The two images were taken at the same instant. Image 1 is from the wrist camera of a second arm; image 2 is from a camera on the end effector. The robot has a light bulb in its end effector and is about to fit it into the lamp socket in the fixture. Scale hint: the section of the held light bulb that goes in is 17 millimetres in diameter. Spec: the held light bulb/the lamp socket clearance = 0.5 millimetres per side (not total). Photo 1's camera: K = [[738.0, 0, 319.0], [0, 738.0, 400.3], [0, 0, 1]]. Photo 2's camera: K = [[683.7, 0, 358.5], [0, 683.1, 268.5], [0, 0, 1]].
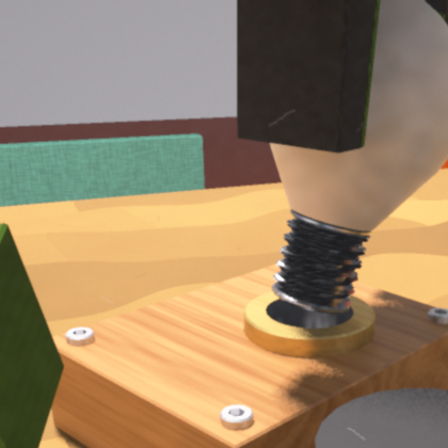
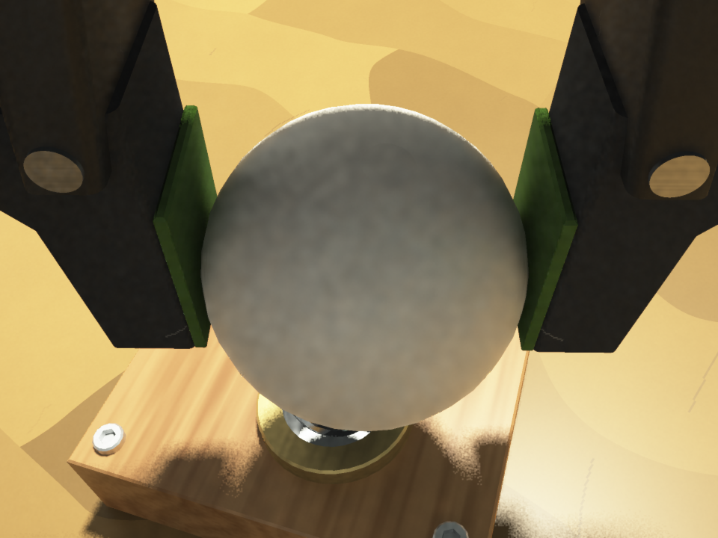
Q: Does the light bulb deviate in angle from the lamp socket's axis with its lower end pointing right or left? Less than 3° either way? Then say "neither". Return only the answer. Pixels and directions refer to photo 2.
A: Left
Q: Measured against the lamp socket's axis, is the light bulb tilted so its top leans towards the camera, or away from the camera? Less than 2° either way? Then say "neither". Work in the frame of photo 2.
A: Towards
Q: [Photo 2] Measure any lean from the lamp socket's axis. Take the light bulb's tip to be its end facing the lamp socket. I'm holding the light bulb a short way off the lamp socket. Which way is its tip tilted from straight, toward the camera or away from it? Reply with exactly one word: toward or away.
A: away
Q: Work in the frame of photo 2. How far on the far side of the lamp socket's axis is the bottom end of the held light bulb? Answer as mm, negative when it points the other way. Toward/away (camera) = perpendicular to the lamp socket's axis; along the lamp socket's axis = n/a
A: +0.1
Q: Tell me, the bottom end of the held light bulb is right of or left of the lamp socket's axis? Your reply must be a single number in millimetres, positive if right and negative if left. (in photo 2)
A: +0.4
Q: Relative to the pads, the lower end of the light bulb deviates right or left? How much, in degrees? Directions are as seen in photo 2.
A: 7° left
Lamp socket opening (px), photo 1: [309, 310]
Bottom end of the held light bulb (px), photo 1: [309, 300]
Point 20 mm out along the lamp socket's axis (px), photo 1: [312, 213]
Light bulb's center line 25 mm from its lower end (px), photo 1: [342, 176]
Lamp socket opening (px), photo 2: [334, 397]
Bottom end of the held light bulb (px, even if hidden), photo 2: [334, 390]
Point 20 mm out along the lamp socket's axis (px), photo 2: [319, 327]
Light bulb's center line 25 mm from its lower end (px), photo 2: [351, 321]
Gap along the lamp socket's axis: 2.1 mm
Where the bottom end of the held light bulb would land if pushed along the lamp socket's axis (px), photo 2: [336, 396]
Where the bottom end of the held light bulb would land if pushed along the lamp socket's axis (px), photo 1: [309, 309]
